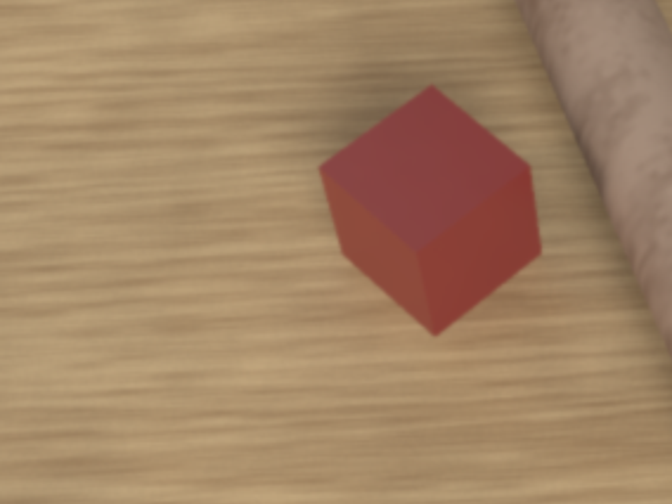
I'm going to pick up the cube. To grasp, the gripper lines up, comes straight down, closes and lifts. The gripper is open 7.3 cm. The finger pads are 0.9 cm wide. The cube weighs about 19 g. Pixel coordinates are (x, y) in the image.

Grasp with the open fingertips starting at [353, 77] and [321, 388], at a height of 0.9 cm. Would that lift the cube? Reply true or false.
false
